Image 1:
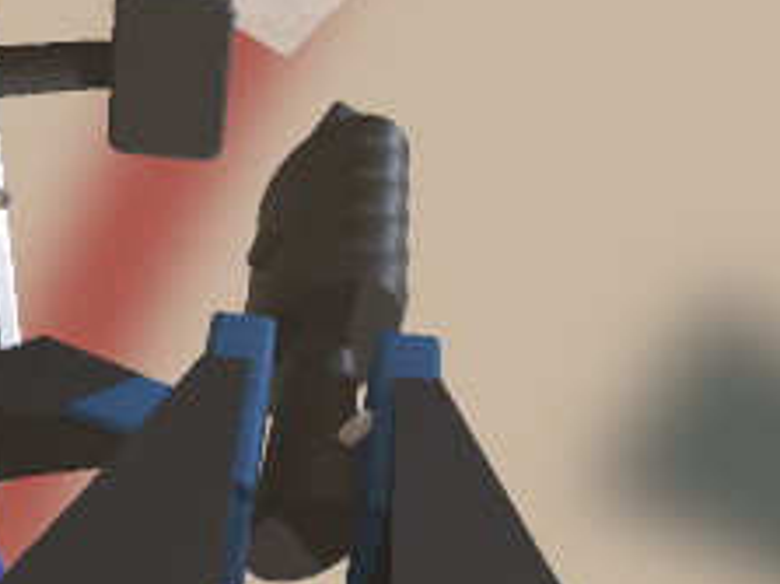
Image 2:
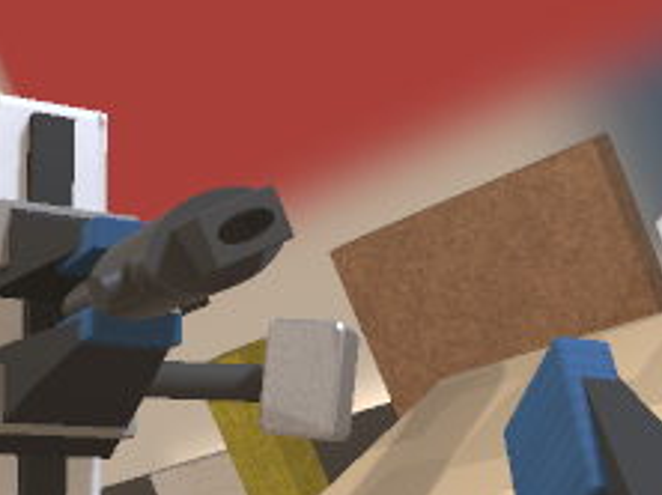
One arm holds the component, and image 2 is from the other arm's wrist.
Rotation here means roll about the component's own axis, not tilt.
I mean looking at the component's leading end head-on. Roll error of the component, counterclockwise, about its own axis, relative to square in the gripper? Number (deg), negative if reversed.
+27.0
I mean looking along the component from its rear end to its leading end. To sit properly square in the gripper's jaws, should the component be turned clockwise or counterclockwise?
counterclockwise
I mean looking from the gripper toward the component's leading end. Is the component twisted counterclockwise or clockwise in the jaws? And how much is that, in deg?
27.0° clockwise
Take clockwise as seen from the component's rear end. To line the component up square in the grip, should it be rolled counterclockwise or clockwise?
counterclockwise
